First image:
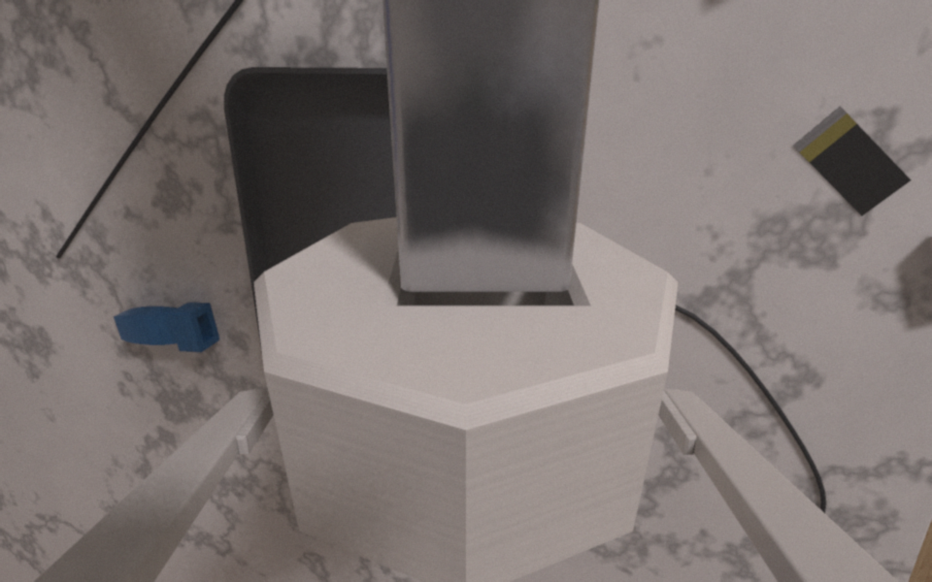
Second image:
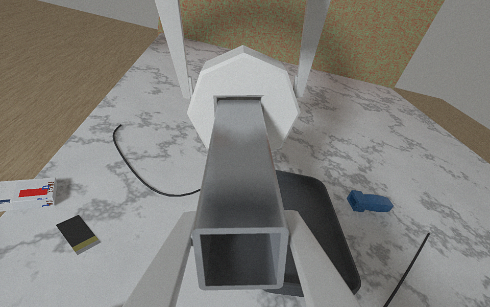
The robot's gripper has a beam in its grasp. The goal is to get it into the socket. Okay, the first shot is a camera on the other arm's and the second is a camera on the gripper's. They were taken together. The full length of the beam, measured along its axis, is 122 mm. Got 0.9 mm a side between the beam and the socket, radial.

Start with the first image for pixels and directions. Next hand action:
It's lined up and straight, so push it straight in.
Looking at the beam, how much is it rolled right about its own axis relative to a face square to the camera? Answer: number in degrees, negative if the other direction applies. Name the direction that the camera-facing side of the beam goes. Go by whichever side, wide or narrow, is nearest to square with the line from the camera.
+2
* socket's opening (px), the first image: [483, 263]
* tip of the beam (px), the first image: [483, 256]
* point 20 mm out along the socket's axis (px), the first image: [484, 163]
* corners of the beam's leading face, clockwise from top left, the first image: [414, 230], [547, 230], [572, 291], [399, 291]
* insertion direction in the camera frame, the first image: [0.00, 0.89, 0.46]
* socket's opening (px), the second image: [239, 119]
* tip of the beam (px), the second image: [239, 120]
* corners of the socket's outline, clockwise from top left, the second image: [216, 98], [261, 97], [260, 138], [218, 139]
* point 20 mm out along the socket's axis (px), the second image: [239, 130]
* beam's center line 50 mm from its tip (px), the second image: [239, 154]
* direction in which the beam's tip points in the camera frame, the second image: [-0.02, -0.49, 0.87]
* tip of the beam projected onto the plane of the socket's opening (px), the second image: [239, 119]
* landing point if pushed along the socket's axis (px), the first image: [483, 263]
